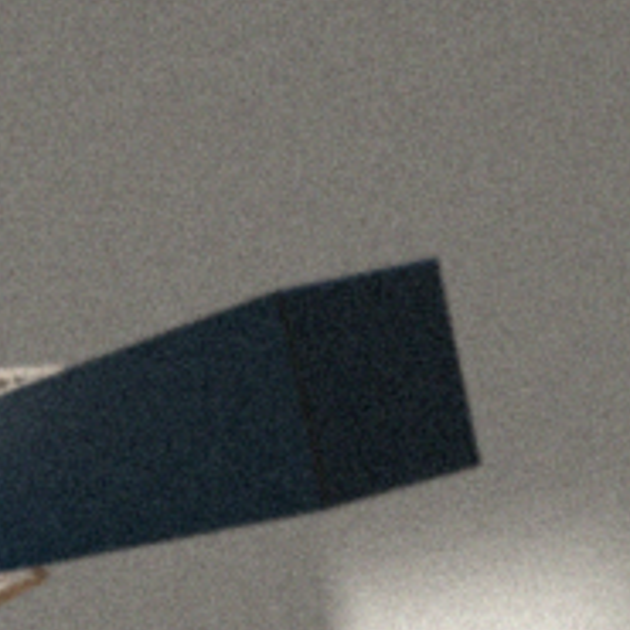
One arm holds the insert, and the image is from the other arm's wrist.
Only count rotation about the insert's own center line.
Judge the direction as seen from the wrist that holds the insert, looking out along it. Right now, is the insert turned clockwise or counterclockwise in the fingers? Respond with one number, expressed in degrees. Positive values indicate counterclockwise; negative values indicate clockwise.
-27

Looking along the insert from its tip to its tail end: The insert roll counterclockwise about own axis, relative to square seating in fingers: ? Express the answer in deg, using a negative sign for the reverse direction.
27

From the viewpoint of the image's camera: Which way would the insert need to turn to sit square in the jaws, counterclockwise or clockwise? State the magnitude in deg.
clockwise, 27°

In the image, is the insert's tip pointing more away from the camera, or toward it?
toward
